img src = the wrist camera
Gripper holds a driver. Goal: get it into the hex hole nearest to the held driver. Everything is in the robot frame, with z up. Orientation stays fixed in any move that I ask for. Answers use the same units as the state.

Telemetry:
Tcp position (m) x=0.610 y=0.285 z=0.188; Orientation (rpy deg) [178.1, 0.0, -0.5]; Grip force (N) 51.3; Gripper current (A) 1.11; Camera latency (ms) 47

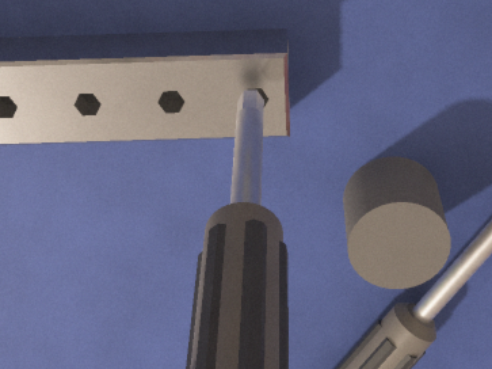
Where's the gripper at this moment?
x=0.610 y=0.285 z=0.188
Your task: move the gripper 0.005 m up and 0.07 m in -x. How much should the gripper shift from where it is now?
x=-0.070 y=0.000 z=0.005
